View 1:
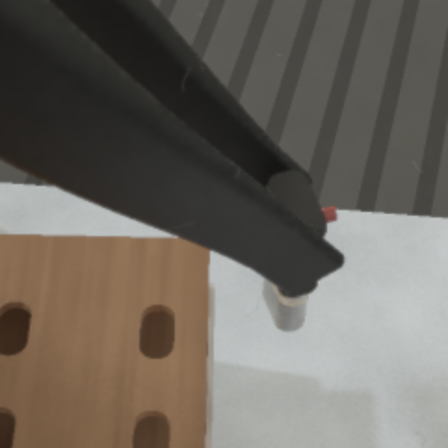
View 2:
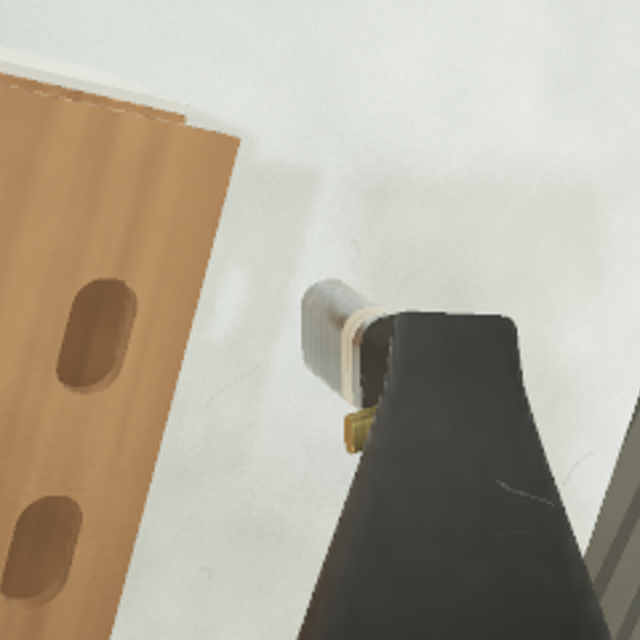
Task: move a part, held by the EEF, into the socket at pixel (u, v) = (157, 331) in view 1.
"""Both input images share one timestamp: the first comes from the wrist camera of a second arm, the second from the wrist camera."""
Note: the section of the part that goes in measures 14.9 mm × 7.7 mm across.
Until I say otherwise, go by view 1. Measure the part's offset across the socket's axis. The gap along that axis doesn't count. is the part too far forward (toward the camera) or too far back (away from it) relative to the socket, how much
too far back, 6 mm
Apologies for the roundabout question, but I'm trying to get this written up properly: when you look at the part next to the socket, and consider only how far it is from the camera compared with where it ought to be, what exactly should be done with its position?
Move it closer to the camera
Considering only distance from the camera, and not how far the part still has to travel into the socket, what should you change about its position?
Move it closer to the camera
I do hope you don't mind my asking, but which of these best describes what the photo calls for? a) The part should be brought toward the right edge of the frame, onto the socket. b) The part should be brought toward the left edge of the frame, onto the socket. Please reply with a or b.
b
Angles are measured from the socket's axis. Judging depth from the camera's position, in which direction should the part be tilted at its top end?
Away from the camera's position
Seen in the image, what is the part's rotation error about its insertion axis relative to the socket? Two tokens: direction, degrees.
anticlockwise 20
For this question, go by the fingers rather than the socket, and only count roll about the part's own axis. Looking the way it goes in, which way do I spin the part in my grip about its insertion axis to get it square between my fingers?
Clockwise
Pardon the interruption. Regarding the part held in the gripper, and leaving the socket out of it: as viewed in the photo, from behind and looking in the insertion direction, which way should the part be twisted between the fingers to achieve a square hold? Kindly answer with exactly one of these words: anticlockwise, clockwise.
clockwise
